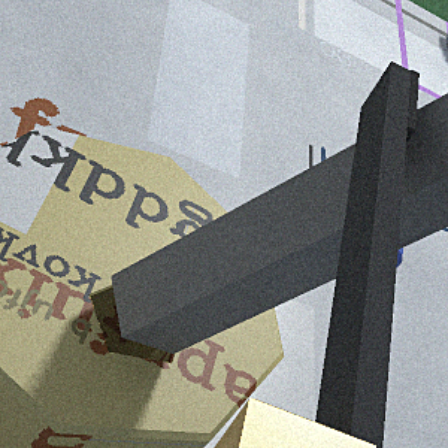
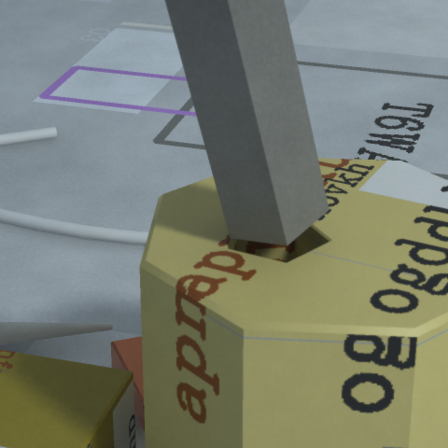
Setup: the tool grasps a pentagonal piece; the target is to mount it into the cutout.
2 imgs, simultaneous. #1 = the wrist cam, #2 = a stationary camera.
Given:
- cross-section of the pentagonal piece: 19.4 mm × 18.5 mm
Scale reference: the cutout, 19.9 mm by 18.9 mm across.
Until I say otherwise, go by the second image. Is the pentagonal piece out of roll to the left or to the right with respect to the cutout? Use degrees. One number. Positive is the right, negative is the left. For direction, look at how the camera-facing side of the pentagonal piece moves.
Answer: 0

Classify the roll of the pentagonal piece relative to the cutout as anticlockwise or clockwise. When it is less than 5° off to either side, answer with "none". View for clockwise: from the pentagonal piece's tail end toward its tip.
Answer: none

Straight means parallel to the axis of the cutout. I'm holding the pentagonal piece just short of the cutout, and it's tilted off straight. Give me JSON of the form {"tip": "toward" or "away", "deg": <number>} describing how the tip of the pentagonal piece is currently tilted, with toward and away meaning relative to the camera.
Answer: {"tip": "away", "deg": 11}

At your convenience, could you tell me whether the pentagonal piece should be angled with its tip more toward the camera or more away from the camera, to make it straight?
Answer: Toward

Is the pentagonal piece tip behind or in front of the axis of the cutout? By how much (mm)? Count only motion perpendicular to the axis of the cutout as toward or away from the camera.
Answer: In front, 0.1 mm

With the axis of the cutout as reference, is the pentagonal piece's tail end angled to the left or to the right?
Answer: Left

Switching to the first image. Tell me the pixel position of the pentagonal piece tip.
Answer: [151, 306]

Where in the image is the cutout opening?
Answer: [140, 319]

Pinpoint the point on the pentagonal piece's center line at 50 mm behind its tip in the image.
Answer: [340, 210]

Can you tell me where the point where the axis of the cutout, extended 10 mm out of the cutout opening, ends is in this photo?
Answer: [163, 291]

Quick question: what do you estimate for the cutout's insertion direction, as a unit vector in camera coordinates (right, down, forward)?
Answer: [-0.61, 0.61, 0.50]

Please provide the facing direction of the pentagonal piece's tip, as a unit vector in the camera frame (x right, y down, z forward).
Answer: [-0.79, 0.39, 0.47]

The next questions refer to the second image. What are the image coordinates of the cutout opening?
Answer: [275, 236]

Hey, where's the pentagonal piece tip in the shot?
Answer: [276, 214]

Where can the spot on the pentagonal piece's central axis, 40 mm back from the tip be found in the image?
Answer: [232, 34]

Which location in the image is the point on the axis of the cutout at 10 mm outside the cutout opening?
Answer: [276, 189]

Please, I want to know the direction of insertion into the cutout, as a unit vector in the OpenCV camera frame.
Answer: [0.02, 0.88, 0.47]

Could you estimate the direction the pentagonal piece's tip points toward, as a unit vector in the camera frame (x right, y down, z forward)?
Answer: [0.24, 0.76, 0.60]

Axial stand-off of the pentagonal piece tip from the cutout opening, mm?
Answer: 4.7 mm

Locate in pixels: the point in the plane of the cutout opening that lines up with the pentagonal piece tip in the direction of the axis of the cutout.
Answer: [275, 236]

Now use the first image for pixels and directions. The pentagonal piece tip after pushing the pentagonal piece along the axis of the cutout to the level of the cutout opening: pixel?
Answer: [140, 319]

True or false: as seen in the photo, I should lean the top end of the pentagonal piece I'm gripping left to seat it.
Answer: True

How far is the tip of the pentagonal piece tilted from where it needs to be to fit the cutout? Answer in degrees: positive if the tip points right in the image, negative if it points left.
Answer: -16°
